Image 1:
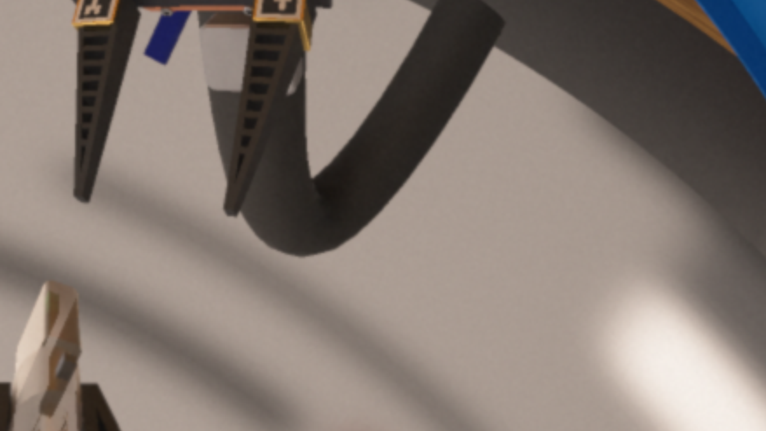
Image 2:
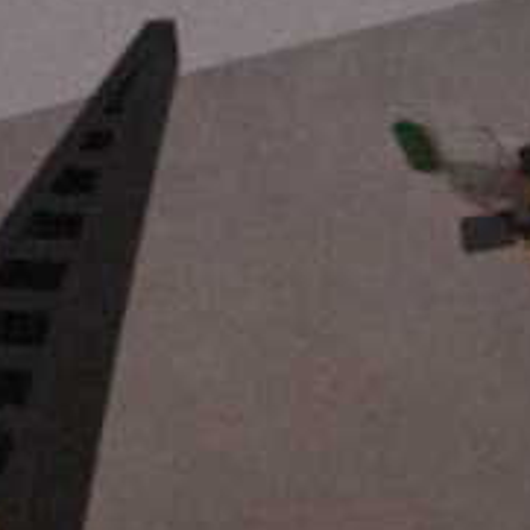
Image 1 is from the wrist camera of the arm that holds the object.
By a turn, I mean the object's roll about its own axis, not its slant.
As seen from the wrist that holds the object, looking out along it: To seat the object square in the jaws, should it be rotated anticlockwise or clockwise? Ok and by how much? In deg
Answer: anticlockwise, 20 deg
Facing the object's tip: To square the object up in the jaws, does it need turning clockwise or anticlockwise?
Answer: clockwise
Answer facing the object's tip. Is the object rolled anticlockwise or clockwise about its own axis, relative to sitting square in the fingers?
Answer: anticlockwise
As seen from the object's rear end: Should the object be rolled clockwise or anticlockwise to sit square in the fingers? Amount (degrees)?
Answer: anticlockwise, 20 deg
